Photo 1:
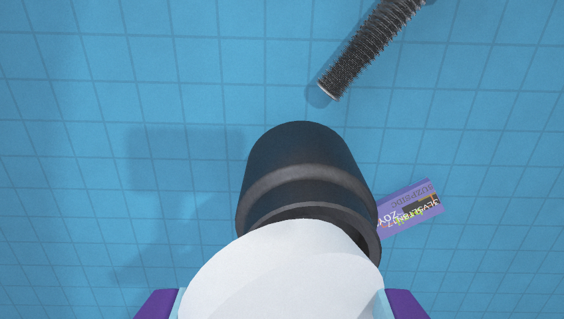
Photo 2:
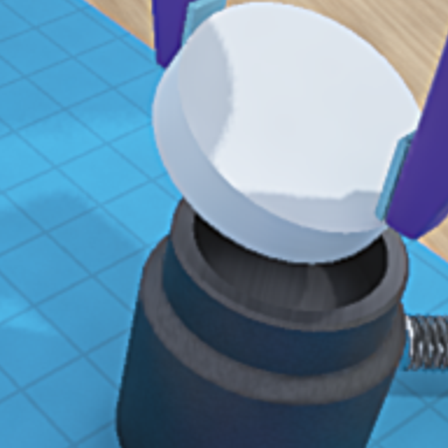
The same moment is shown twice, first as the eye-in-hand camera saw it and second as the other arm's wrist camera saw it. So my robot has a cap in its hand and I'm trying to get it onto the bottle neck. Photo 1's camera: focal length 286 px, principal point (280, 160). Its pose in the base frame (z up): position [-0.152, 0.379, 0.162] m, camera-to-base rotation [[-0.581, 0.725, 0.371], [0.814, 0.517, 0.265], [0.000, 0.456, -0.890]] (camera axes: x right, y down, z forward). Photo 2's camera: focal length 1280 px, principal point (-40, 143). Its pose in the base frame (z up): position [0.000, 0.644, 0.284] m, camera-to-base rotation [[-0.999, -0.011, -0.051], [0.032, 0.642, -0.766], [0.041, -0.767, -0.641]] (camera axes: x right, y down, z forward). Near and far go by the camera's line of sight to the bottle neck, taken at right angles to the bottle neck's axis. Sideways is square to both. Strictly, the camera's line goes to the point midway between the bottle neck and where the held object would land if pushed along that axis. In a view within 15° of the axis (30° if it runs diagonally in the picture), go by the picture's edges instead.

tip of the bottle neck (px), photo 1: (310, 261)
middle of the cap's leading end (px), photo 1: (276, 296)
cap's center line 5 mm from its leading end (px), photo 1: (282, 309)
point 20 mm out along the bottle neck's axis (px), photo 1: (316, 310)
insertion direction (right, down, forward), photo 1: [0.00, -0.46, 0.89]
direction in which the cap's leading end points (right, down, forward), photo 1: [-0.37, -0.42, 0.83]
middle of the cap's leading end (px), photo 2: (274, 145)
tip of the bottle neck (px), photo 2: (289, 239)
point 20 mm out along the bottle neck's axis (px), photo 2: (308, 173)
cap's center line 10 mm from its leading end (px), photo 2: (295, 122)
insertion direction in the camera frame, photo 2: [-0.04, 0.77, 0.64]
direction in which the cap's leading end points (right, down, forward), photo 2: [-0.27, 0.52, 0.81]
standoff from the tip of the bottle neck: 17.7 mm
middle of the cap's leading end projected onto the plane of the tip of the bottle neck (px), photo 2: (259, 202)
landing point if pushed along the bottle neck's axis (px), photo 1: (277, 254)
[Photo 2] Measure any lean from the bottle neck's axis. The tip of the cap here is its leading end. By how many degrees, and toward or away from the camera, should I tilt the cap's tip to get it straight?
12 degrees, toward the camera.
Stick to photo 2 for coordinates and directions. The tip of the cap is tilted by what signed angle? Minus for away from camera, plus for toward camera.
-12°
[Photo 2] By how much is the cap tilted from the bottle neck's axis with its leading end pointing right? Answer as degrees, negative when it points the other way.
-19
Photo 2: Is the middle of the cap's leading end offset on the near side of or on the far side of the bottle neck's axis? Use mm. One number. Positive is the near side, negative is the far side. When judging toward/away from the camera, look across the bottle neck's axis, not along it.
-9.8
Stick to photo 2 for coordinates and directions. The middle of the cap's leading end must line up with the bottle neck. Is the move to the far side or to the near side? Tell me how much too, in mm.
9.8 mm to the near side
